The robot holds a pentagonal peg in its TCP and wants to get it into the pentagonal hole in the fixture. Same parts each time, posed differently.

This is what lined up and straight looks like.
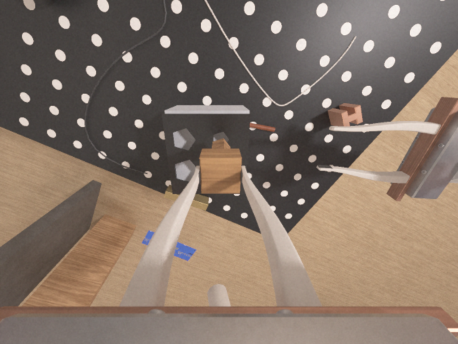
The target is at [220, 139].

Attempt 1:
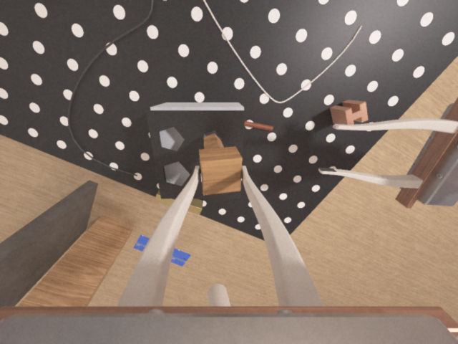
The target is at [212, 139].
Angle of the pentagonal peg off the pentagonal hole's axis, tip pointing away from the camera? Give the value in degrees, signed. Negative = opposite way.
-4
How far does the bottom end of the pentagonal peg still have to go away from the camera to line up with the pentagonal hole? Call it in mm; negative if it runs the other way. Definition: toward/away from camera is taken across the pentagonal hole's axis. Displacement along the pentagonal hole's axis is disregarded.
0.0
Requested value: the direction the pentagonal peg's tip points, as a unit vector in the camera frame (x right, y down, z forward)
[-0.15, -0.50, 0.85]

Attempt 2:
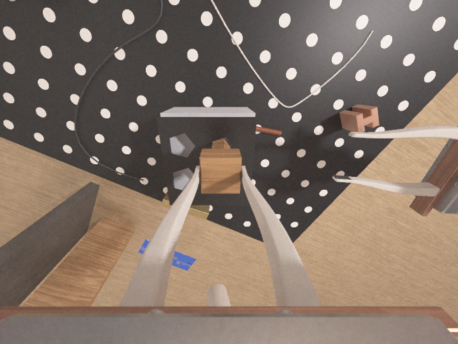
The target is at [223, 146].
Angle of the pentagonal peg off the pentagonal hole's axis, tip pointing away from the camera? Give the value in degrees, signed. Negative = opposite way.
0
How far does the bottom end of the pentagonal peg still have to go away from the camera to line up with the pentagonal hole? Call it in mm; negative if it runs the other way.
-0.1
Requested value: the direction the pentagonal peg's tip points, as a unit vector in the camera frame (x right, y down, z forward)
[0.00, -0.41, 0.91]

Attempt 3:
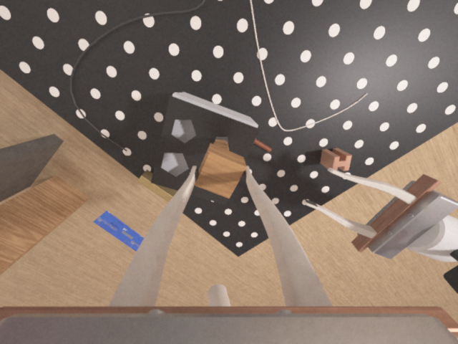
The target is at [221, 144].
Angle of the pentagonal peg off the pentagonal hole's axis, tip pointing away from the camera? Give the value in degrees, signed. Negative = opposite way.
0
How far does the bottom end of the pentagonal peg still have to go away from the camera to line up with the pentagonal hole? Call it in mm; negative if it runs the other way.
1.2
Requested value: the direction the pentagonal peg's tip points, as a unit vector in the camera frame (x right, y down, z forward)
[0.01, -0.41, 0.91]

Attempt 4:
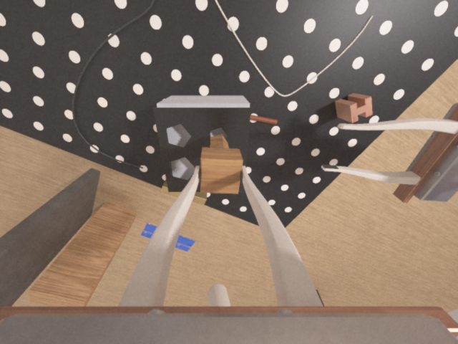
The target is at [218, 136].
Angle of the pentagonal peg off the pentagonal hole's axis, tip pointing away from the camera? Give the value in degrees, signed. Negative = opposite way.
0
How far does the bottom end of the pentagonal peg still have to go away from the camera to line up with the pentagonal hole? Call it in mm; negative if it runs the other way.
-2.7
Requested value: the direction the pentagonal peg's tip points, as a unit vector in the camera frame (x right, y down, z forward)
[-0.04, -0.49, 0.87]

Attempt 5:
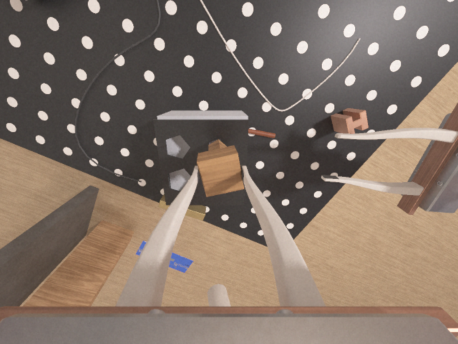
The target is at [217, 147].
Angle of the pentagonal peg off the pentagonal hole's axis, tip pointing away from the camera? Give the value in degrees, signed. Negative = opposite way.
0
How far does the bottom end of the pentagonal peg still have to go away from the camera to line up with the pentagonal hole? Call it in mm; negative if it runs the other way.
2.4
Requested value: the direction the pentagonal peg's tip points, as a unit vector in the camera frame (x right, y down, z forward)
[-0.06, -0.39, 0.92]

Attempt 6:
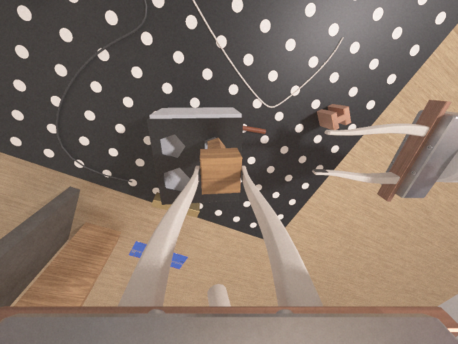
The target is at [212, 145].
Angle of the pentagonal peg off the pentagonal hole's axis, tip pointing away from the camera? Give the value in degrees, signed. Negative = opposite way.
0
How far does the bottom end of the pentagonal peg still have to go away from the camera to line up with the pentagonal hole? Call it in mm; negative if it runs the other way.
3.3
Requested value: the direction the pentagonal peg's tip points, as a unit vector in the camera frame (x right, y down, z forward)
[-0.09, -0.42, 0.90]

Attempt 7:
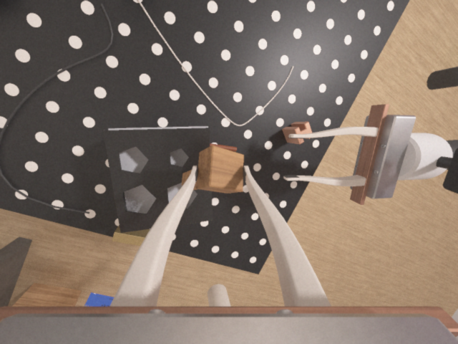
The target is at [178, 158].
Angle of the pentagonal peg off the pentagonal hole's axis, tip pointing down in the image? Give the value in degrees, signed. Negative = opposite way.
22
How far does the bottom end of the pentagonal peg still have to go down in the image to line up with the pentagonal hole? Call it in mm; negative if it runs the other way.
-26.9
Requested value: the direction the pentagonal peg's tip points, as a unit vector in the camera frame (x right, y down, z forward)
[-0.56, 0.20, 0.81]
